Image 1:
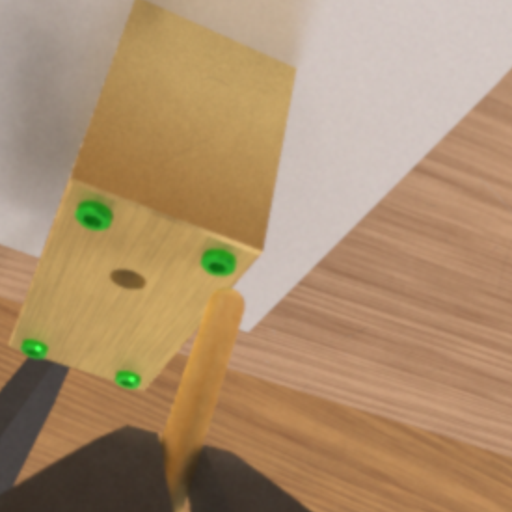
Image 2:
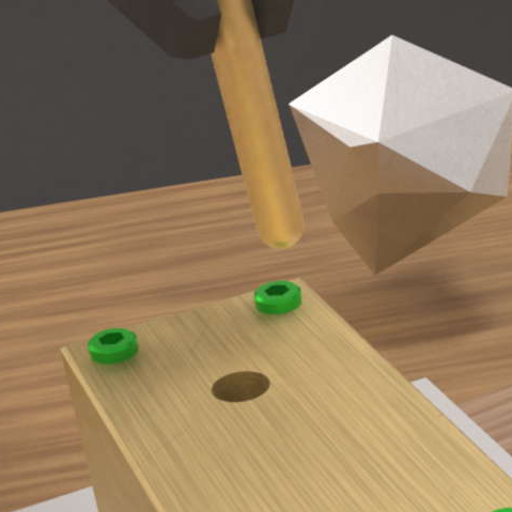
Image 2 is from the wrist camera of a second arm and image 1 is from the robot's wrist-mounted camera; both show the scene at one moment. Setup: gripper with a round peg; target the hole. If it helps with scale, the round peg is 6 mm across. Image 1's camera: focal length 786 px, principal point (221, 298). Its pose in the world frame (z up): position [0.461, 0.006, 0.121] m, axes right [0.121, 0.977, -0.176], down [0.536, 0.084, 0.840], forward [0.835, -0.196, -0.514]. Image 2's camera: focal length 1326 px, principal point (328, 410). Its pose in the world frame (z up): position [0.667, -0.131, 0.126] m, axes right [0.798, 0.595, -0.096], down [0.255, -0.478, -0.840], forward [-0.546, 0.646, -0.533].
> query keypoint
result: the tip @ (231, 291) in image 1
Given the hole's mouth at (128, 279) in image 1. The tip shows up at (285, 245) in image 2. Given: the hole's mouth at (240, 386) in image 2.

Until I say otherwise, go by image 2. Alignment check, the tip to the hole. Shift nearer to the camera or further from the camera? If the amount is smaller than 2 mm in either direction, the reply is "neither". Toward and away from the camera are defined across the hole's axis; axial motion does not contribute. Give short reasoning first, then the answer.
Image 2: tip at (285, 245), hole at (240, 386)
Image 1: tip at (231, 291), hole at (128, 279)
Let g be the gap along the axis, d the offset away from image 2's camera, and s the offset to the right in image 2
s ≈ 7.6 mm
In image 2 it looks 16.6 mm out along the axis: 0.86 g + 0.51 d - 0.01 s = 16.6
In image 1 it looks -2.7 mm out along the axis: 0.86 g - 0.46 d + 0.22 s = -2.7
Solving: g = 6.5 mm, d = 21.7 mm
Answer: nearer

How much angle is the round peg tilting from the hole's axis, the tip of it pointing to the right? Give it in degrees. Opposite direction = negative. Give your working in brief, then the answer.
Tip at (285, 245)
30 mm back along its center line: (226, 11)
If it were straight, that would be at (255, 5)
The difference has a component of 29.3 px to the left
At about 8.82 px/mm, that's 29.3 / 8.82 = 3.3 mm
Its tail end leans asin(3.3 / 30) = 6° that way, so its tip points to the right
Answer: 6

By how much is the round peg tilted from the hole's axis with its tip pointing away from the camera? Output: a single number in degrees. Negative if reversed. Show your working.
If it were straight, the round peg would be seen about 65° from end-on
It's seen about 65° from end-on
Its tail end leans 65 - 65 = 0°
Answer: 0
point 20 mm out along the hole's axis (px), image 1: (99, 378)
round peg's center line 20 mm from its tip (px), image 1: (196, 397)
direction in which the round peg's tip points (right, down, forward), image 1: [0.26, -0.79, 0.56]
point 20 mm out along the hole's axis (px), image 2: (216, 226)
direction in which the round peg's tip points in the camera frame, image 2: [0.20, 0.82, 0.54]
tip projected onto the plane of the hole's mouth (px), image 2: (291, 291)
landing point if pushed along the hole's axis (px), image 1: (237, 258)

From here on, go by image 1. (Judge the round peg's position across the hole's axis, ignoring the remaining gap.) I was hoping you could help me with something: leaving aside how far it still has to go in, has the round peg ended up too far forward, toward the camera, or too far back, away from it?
forward

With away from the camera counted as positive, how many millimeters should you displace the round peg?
15.1 mm

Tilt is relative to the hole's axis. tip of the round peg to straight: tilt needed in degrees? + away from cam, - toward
-3°
